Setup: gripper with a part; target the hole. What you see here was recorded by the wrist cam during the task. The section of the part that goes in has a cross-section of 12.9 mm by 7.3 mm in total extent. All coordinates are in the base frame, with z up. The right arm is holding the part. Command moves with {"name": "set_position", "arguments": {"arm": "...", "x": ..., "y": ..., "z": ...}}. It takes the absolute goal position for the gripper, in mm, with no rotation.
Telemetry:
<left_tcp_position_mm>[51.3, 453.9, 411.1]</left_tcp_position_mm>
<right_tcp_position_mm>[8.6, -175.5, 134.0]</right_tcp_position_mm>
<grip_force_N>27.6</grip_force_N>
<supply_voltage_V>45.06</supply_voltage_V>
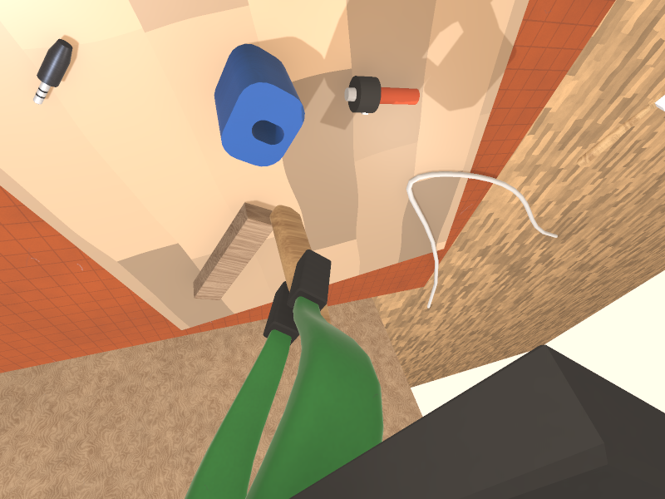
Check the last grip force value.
27.6 N
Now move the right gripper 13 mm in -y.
{"name": "set_position", "arguments": {"arm": "right", "x": 8.6, "y": -188.5, "z": 134.0}}
